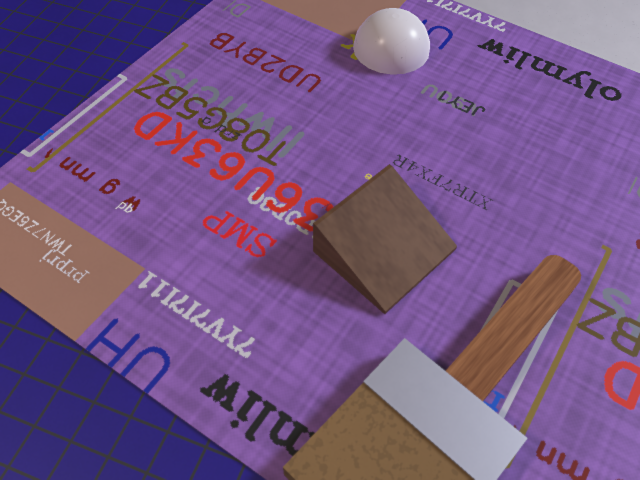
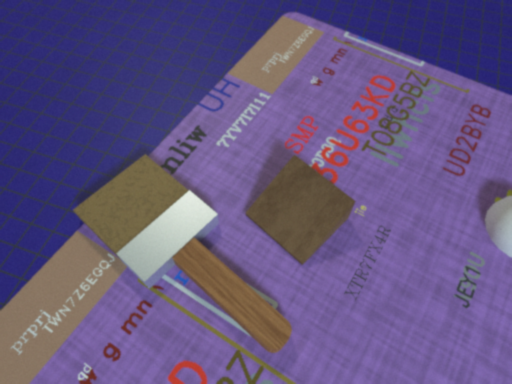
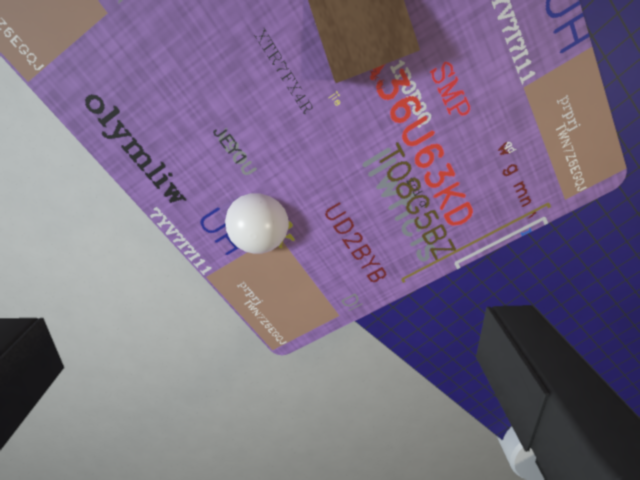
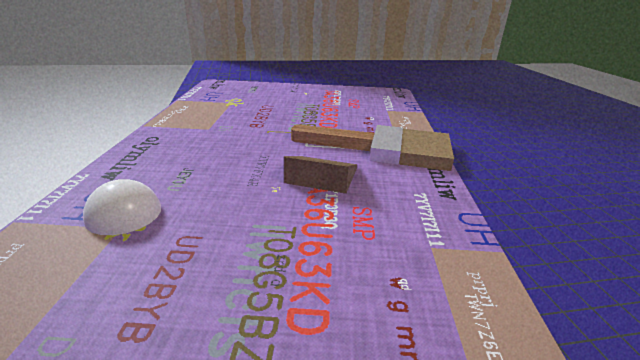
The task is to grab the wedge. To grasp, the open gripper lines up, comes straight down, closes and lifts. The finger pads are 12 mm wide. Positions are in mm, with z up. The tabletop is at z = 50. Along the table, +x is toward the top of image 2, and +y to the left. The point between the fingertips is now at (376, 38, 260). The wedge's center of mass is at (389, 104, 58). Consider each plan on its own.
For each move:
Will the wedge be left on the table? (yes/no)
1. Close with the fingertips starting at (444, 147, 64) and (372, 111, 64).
yes
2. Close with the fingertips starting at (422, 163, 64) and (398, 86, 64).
yes
